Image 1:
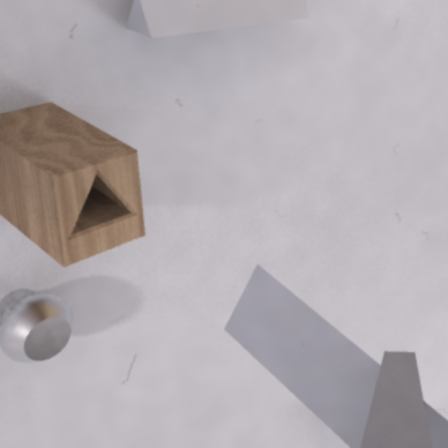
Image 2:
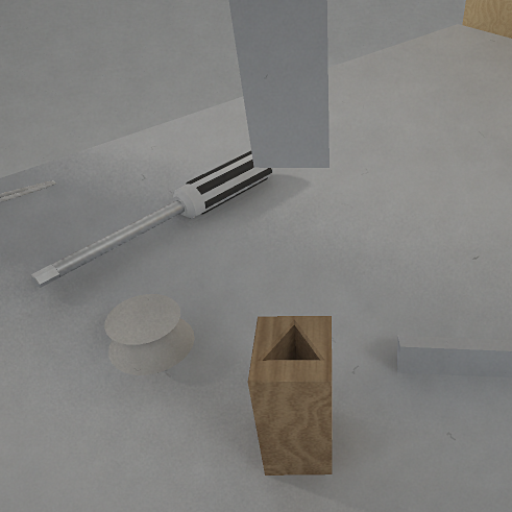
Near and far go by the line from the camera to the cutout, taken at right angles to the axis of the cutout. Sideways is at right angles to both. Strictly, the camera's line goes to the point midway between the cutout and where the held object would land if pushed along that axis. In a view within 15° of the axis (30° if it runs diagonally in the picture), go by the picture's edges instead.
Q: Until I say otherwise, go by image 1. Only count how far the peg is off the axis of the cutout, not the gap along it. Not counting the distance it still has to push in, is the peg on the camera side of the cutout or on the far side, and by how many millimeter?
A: On the far side, 2.3 mm.
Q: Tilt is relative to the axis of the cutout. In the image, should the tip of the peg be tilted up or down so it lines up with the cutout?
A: down
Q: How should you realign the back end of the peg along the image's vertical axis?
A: Tilt it up
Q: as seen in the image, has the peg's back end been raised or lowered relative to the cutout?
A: it's been lowered.
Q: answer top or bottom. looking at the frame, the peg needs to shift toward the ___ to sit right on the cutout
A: bottom
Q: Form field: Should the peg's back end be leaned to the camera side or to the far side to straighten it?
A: The back end should be leaned 6° to the camera side.
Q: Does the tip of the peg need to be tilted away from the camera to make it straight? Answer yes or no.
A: yes
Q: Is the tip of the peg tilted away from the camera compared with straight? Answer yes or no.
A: no
